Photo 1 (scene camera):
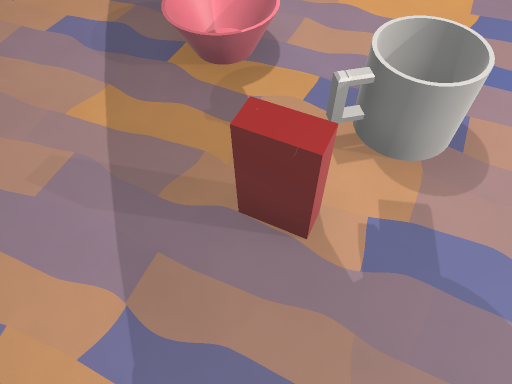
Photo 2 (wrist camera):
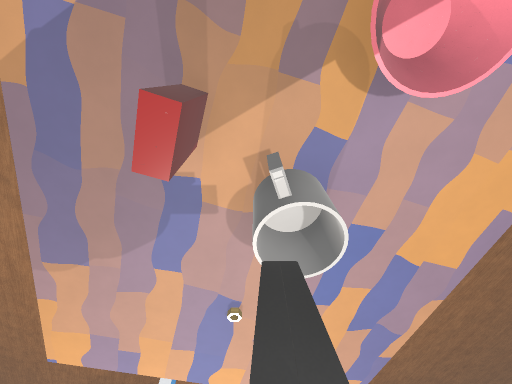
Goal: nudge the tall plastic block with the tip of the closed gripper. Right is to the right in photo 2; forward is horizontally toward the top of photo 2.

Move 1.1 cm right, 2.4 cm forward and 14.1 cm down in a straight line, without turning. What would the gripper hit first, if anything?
Nothing
